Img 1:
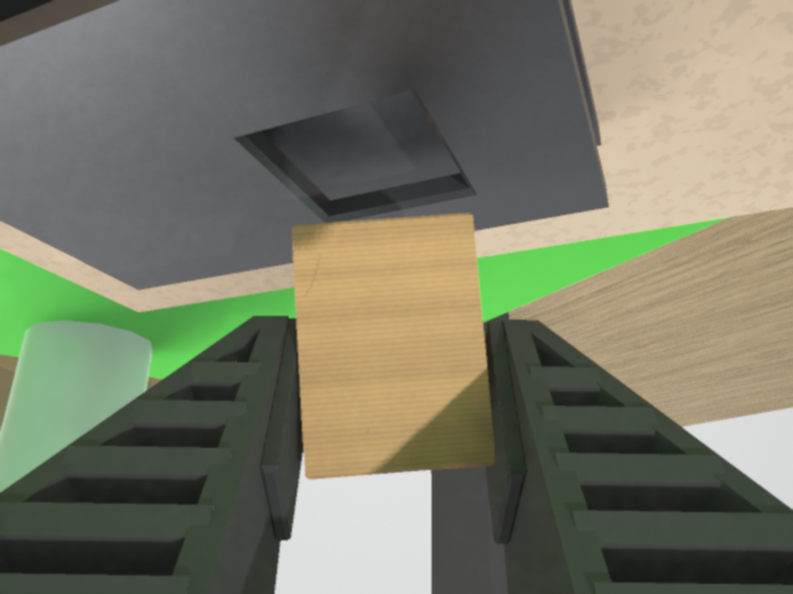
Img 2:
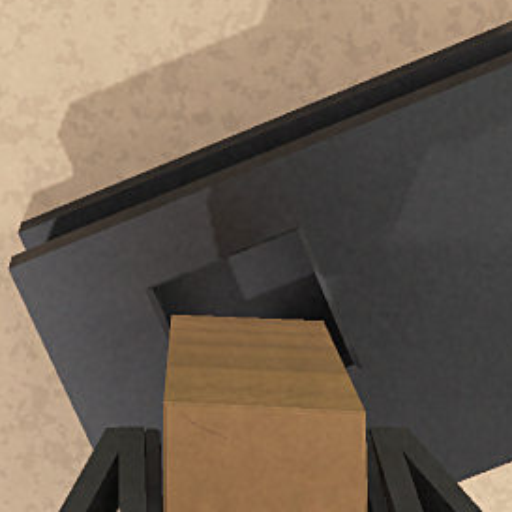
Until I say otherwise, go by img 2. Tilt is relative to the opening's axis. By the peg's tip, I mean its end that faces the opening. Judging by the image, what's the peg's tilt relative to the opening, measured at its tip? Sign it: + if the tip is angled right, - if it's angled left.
2°
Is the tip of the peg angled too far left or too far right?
Too far right
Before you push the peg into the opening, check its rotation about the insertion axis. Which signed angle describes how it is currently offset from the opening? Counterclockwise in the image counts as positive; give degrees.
-23°
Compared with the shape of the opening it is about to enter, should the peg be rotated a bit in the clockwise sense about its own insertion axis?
No
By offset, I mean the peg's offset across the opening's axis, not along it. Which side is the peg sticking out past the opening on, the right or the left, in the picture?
left
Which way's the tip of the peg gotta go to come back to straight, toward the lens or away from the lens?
Toward
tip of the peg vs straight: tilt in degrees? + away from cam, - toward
+15°
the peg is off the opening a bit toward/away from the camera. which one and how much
away, 1 mm
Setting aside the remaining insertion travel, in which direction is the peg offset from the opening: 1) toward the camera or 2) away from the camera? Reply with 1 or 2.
2
